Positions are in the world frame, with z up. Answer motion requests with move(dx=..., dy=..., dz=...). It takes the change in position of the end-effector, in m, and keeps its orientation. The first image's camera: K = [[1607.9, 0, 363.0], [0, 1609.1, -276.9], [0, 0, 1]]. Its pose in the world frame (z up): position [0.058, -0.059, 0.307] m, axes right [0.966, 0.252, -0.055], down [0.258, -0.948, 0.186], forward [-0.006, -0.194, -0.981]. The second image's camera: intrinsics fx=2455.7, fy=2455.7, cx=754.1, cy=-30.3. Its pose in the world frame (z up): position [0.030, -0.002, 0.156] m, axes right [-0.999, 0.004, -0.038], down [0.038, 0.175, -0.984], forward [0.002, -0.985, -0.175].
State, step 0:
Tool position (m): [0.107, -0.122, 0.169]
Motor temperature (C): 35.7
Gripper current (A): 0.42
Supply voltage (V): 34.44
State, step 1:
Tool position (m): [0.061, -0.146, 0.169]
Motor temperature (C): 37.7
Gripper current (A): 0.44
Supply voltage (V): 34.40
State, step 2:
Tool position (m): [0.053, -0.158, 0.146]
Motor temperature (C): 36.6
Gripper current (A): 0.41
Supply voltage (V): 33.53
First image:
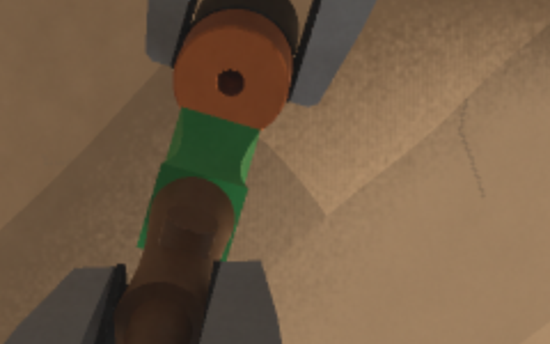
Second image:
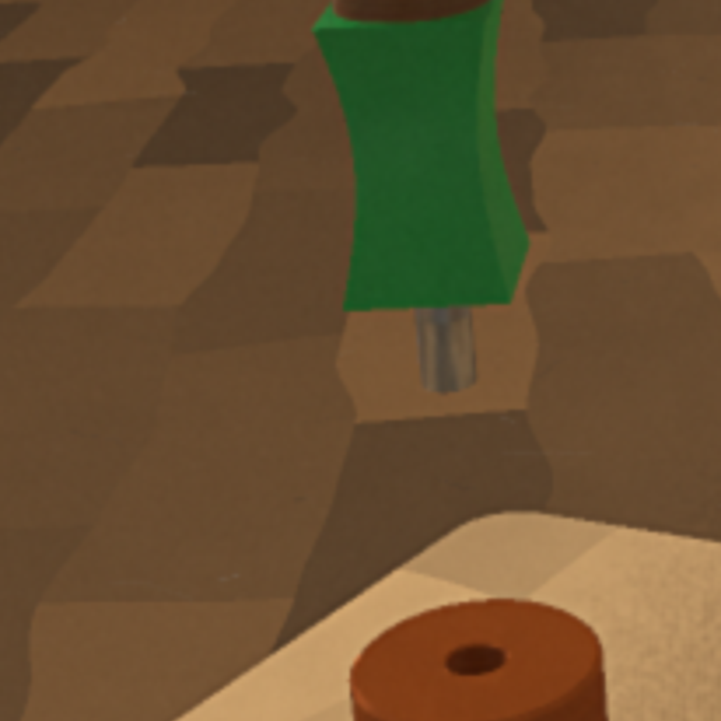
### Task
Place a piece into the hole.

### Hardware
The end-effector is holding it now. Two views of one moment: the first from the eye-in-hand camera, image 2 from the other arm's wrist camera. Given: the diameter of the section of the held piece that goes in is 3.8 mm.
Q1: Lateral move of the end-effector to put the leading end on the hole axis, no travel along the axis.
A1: move(dx=0.000, dy=0.000, dz=0.000)
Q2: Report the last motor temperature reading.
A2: 36.6 C
